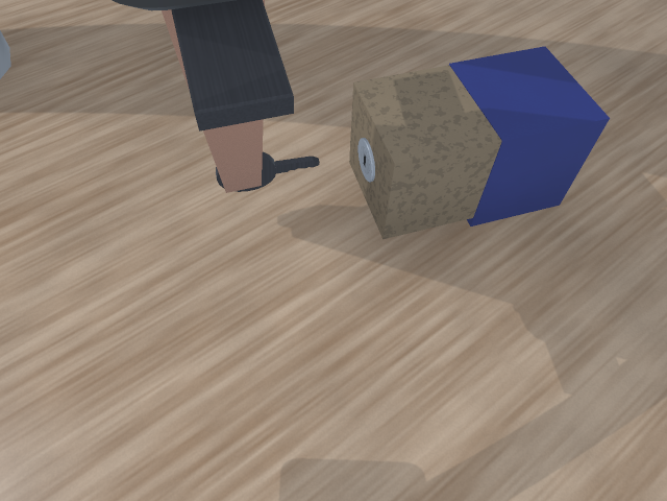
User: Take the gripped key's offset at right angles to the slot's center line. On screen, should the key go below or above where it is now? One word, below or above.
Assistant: below
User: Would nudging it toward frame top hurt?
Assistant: Yes
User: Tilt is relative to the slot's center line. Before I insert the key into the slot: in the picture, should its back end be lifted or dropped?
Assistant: Dropped
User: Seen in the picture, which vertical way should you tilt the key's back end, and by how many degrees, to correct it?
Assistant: Down, 3°
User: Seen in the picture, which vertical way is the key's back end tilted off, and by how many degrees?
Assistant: Up, 3°
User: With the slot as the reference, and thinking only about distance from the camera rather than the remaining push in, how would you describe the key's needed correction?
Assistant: Closer to the camera
